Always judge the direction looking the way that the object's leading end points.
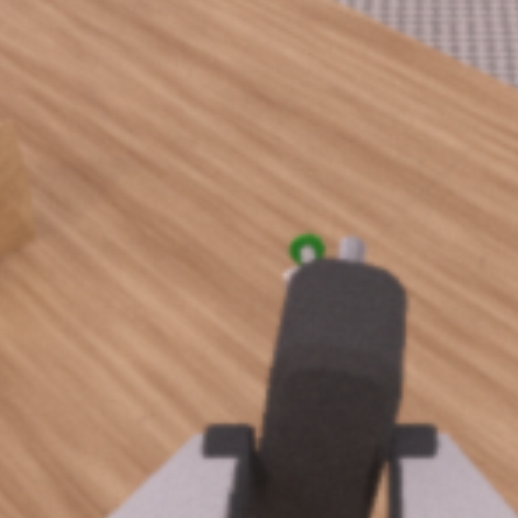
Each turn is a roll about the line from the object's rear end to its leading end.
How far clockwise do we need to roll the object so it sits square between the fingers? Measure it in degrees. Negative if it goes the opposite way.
-10

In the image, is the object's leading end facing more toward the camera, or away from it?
Away
